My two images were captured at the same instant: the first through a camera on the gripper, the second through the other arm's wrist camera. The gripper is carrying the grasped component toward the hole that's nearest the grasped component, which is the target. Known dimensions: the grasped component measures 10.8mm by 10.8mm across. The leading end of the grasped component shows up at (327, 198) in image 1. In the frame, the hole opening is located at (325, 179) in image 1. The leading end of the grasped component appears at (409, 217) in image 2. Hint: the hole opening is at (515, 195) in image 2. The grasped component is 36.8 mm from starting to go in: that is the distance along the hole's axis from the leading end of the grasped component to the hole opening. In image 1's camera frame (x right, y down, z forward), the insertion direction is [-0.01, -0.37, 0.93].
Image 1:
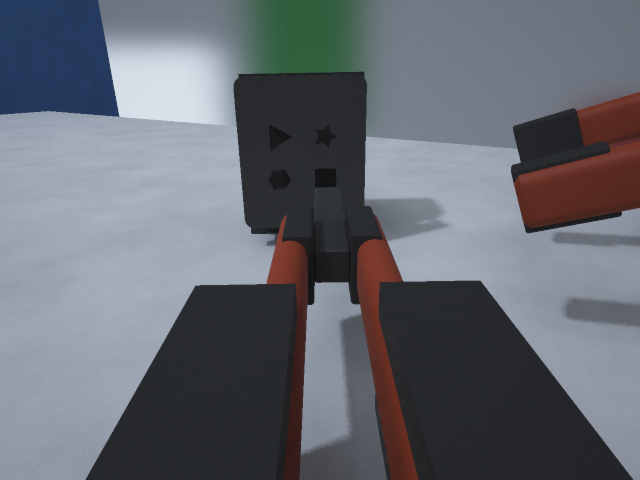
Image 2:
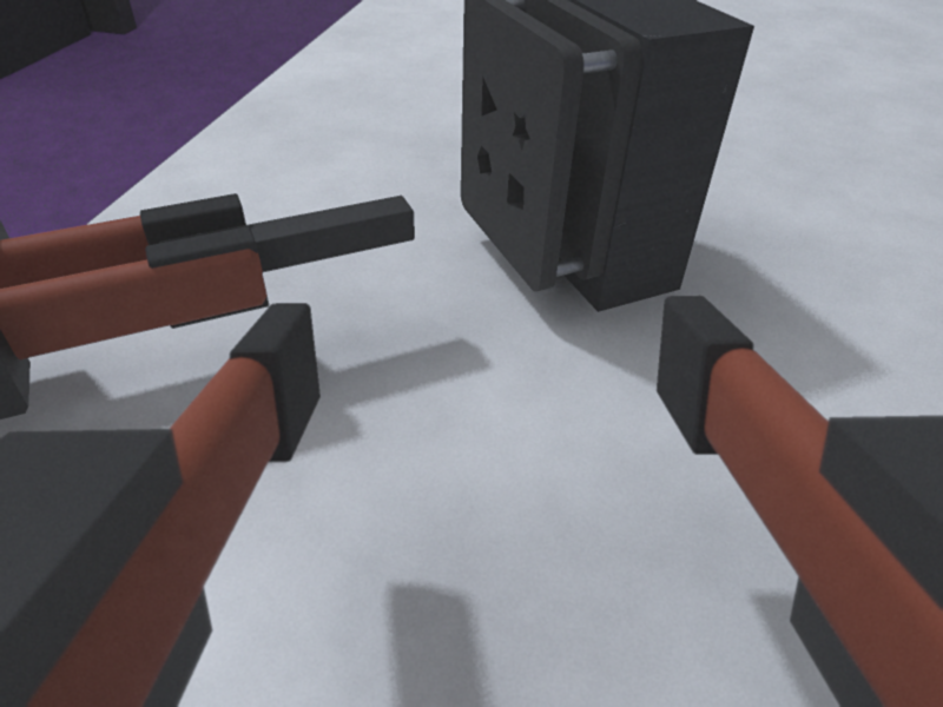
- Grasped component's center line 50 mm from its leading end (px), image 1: (330, 240)
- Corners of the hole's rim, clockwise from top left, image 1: (314, 168), (336, 168), (336, 189), (315, 190)
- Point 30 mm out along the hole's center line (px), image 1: (327, 194)
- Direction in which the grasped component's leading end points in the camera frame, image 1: [0.00, -0.37, 0.93]
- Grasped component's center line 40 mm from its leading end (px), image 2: (279, 243)
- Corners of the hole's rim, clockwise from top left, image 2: (508, 171), (525, 188), (522, 220), (506, 203)
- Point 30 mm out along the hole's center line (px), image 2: (429, 213)
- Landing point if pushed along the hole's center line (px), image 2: (515, 195)
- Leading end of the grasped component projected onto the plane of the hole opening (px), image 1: (325, 179)
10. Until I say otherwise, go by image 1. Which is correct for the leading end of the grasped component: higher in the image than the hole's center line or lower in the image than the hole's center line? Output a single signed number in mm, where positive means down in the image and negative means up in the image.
0.0
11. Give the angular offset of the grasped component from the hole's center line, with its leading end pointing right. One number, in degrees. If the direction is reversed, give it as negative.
0
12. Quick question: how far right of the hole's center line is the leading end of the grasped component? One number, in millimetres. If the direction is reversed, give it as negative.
-0.1
